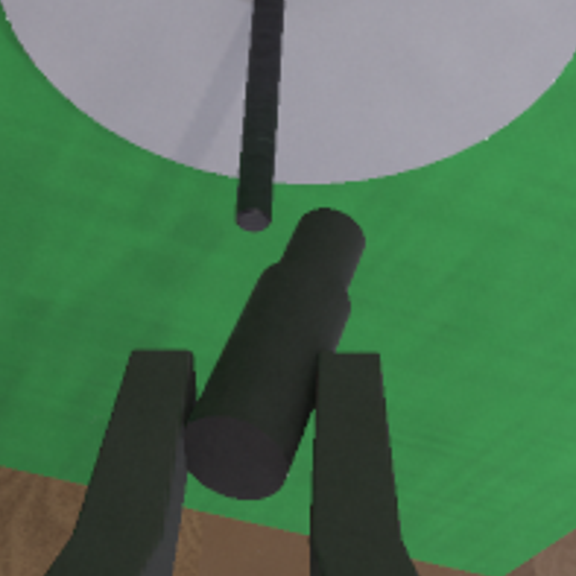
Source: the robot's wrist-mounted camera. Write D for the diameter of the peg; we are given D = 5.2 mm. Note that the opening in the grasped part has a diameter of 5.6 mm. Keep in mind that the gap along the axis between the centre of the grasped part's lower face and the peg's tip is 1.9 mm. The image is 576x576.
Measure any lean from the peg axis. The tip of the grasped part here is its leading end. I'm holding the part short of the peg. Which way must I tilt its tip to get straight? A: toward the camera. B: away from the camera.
A
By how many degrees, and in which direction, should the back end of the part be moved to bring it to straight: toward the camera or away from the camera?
16°, away from the camera
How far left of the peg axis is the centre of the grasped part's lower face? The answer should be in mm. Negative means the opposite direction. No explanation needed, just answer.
-11
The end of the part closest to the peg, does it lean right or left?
It leans right.
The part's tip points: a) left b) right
b
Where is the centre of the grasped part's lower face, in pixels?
[331, 236]
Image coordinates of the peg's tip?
[252, 222]
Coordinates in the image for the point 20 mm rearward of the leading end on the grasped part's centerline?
[291, 326]
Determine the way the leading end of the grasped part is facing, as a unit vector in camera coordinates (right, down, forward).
[0.25, -0.53, 0.81]
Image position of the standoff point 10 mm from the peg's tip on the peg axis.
[248, 280]
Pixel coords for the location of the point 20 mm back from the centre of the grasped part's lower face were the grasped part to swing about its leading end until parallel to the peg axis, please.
[328, 358]
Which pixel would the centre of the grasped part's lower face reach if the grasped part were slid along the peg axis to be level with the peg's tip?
[331, 226]
